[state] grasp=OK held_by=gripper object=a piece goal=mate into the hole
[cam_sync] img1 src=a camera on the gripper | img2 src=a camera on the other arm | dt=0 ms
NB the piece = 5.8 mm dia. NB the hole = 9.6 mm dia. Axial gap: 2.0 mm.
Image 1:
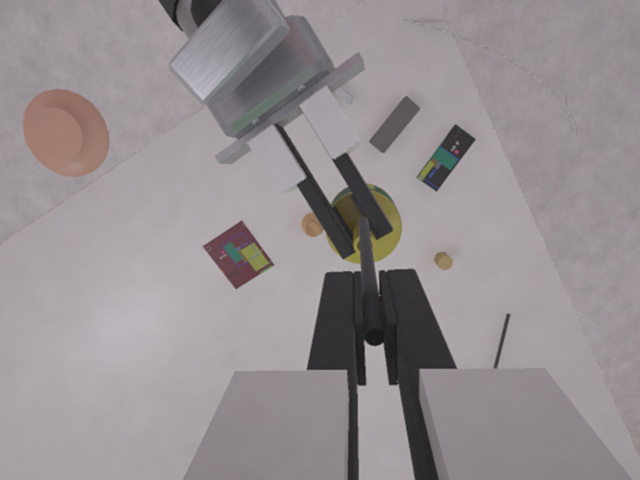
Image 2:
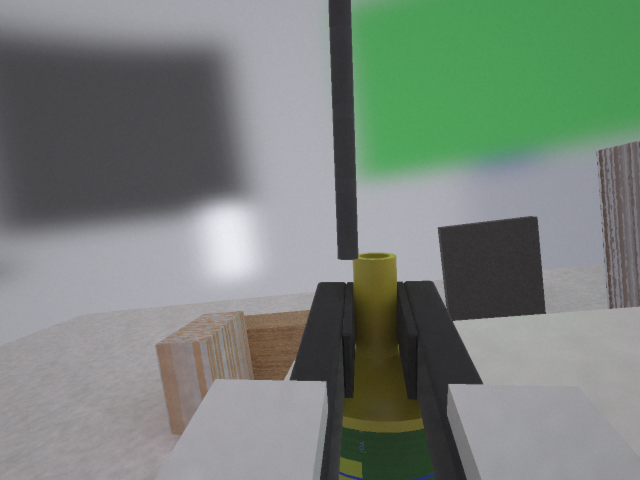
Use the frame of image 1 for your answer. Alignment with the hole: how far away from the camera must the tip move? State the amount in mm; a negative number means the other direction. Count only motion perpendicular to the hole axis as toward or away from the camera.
16

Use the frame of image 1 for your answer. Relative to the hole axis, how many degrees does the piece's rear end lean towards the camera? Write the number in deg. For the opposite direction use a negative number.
0
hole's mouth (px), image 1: (364, 245)
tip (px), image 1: (363, 221)
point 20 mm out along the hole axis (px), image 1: (365, 257)
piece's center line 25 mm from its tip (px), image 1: (364, 233)
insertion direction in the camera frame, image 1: [0.09, -0.31, 0.95]
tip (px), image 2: (348, 258)
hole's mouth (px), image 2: (374, 255)
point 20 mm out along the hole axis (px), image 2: (372, 191)
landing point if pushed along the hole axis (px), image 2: (348, 265)
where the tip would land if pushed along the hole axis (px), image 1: (363, 220)
